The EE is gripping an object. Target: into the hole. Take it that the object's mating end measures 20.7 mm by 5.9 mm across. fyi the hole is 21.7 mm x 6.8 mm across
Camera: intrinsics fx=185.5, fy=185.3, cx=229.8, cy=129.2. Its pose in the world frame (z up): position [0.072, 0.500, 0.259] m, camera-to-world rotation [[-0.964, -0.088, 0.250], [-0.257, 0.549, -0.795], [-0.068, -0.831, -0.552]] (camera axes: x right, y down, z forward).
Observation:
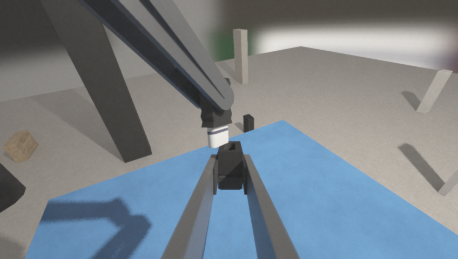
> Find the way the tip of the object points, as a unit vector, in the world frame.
[-0.10, 0.41, -0.91]

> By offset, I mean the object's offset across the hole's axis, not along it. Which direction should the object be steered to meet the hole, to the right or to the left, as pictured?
It should be steered to the right.

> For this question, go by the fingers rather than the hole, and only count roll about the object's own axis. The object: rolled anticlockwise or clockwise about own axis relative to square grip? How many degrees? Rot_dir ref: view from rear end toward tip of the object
13° anticlockwise

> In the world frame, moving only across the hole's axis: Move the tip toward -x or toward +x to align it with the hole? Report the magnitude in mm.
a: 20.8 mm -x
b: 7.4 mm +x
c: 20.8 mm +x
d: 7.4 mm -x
d

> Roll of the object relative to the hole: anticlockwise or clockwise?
Clockwise

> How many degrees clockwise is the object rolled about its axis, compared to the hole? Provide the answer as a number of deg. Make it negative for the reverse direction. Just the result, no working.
29

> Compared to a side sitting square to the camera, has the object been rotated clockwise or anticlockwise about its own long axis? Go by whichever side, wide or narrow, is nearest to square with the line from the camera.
Clockwise

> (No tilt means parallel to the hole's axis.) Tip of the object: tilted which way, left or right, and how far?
3° to the right

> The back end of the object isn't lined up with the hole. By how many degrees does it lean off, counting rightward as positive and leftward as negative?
-3°

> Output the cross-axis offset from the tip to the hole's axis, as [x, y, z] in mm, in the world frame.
[-7.4, -2.0, -0.5]

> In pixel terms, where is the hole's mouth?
x=230, y=145

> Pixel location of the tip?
x=219, y=144

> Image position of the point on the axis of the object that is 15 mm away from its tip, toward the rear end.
x=217, y=122

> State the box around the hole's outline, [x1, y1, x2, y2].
[225, 142, 235, 149]

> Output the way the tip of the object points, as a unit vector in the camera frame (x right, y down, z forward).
[0.05, 0.99, 0.15]

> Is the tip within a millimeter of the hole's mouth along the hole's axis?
Yes

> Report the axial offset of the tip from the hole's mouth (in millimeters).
0.8

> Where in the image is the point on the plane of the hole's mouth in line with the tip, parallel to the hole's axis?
x=219, y=145

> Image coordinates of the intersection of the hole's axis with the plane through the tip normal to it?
x=230, y=144

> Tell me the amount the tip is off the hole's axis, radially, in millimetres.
7.7
